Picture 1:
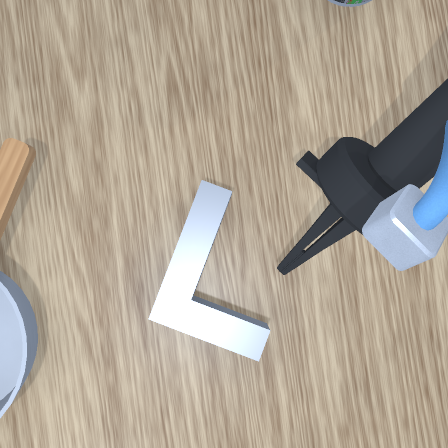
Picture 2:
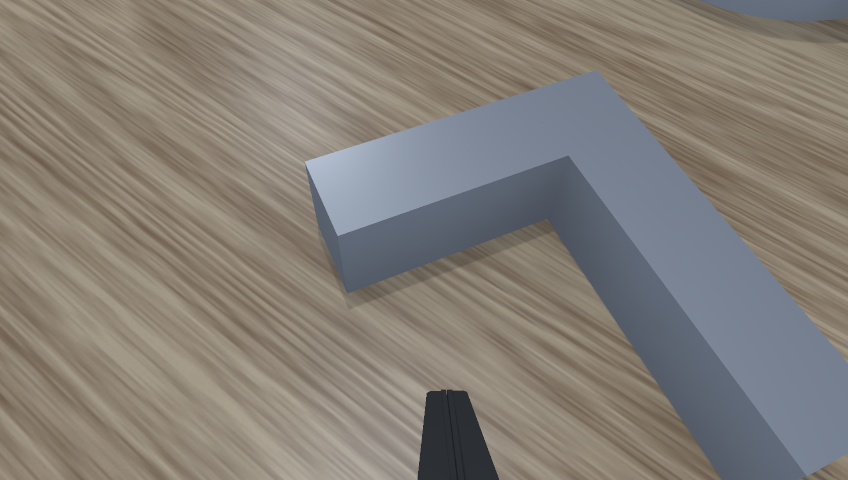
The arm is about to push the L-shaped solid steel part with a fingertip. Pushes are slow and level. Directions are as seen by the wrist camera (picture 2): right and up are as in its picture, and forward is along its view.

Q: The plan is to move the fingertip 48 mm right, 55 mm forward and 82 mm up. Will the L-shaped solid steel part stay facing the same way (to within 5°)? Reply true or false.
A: false
